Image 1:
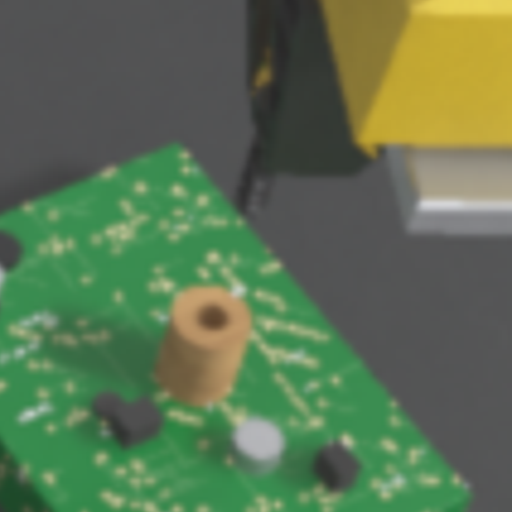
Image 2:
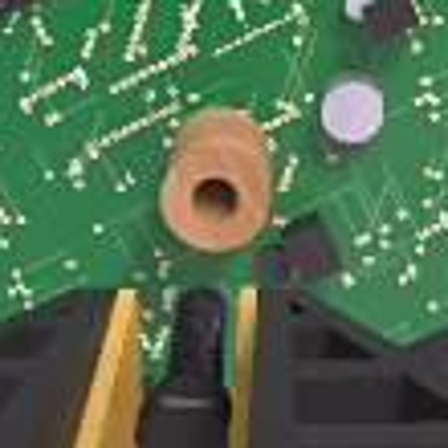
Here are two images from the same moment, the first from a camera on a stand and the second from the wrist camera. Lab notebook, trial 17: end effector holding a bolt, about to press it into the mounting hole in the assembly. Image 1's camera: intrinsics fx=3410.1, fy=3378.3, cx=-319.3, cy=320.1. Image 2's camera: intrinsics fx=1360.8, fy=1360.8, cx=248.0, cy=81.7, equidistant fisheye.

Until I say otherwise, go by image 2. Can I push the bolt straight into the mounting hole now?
Yes. It's lined up and straight, so push it straight in.
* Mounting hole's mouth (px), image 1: (212, 317)
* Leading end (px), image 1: (249, 205)
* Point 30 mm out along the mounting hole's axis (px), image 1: (250, 197)
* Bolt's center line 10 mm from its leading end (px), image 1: (262, 162)
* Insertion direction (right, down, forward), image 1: [-0.07, 0.61, 0.79]
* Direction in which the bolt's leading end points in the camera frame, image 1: [-0.07, 0.61, 0.79]
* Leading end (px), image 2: (202, 307)
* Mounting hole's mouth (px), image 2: (215, 200)
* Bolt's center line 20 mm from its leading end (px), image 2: (190, 413)
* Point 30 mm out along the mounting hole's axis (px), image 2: (201, 316)
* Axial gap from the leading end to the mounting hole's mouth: 28 mm
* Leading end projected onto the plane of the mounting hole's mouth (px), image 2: (215, 199)
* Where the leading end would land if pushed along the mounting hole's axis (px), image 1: (212, 317)
